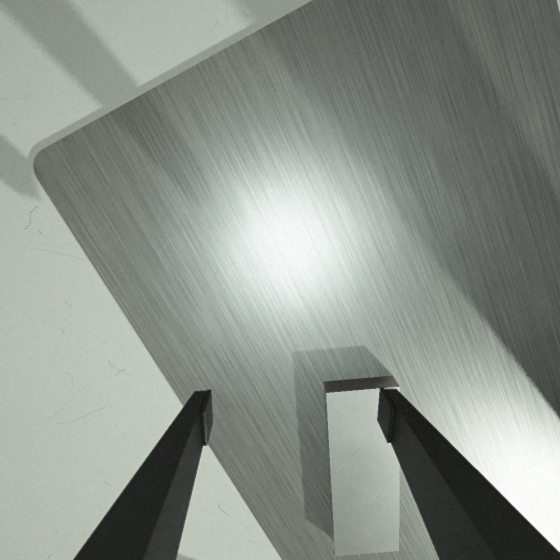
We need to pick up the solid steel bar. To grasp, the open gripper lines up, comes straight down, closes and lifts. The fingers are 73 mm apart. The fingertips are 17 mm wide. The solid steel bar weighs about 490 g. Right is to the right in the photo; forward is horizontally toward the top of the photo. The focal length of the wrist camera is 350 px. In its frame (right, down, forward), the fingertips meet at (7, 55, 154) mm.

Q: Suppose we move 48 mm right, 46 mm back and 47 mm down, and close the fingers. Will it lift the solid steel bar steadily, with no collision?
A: Yes

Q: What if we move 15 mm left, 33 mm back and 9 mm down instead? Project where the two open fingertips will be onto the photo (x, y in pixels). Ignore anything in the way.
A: (187, 454) and (336, 451)
